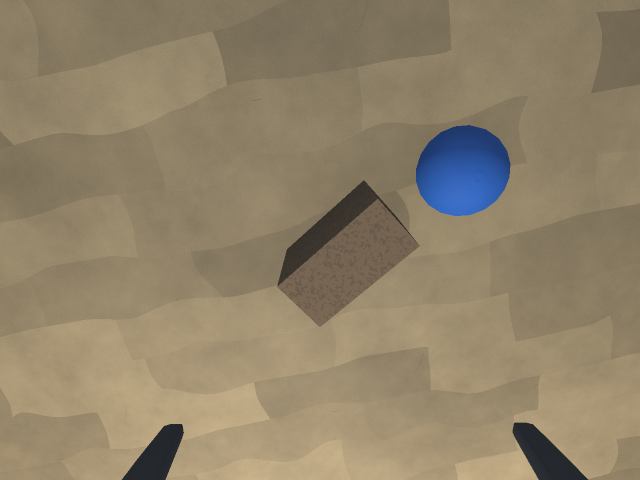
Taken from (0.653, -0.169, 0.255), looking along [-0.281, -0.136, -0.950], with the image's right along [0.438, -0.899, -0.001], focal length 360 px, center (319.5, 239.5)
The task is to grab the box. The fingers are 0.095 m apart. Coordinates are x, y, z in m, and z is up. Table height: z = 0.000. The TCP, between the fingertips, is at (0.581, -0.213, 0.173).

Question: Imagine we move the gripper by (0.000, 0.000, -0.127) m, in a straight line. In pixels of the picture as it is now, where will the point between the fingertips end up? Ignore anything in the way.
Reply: (333, 263)

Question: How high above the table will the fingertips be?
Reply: 0.046 m

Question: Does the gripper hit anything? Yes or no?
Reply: No

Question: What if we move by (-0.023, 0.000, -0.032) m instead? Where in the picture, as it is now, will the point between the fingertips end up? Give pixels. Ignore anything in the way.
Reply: (315, 404)

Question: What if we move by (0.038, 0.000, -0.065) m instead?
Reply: (377, 243)

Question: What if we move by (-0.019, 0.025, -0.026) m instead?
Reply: (257, 385)

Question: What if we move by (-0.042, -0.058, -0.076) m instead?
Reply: (397, 406)

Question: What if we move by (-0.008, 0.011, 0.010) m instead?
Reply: (298, 464)

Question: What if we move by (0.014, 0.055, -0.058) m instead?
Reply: (234, 243)
